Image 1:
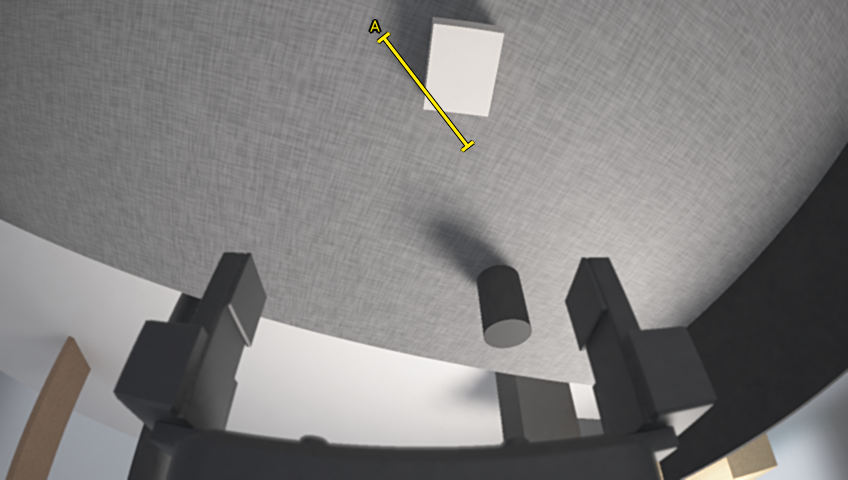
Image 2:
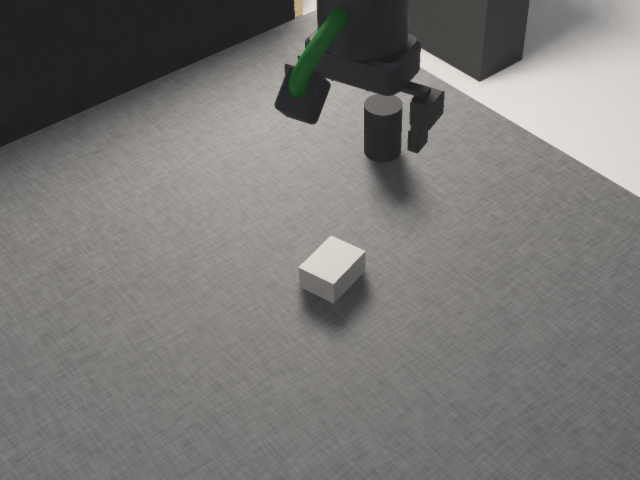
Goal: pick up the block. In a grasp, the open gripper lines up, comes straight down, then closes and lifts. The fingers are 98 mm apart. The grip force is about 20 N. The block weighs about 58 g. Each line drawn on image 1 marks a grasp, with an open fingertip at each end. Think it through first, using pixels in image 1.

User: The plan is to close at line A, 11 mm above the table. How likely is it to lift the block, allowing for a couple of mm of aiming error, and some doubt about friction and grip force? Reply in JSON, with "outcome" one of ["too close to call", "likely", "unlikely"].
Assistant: Open fingertips: (383, 37) and (467, 146)
Way in: clear.
The fingers overlap it by 16 mm from their tips.
They meet a corner or a slope.
That's too steep for friction to hold.
Answer: {"outcome": "unlikely"}
